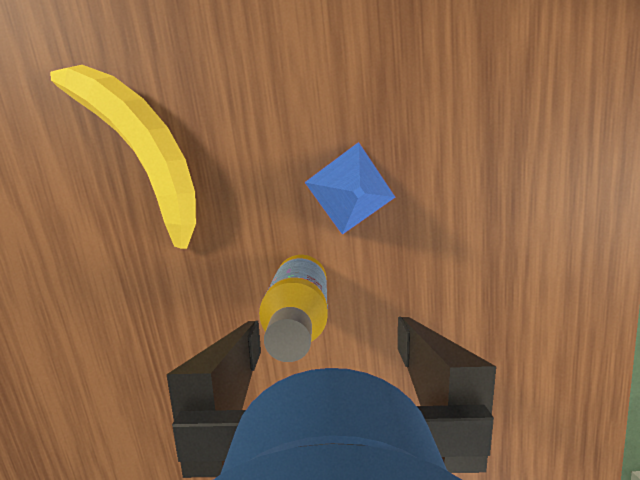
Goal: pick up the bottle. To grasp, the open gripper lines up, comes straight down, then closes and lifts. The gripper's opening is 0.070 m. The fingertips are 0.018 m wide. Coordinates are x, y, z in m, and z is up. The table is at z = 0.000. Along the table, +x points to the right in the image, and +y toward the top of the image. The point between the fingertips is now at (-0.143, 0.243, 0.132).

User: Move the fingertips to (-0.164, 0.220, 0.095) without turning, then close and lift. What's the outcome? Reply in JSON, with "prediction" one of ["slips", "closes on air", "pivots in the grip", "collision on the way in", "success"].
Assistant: {"prediction": "success"}

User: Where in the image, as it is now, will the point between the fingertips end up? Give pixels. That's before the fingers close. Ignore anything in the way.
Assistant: (294, 336)

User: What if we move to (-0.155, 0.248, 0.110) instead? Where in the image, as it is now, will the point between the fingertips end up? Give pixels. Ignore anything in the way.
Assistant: (307, 307)

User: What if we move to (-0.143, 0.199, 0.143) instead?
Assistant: (328, 426)

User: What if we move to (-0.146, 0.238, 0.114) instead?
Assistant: (323, 325)

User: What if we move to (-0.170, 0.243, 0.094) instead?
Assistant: (285, 303)
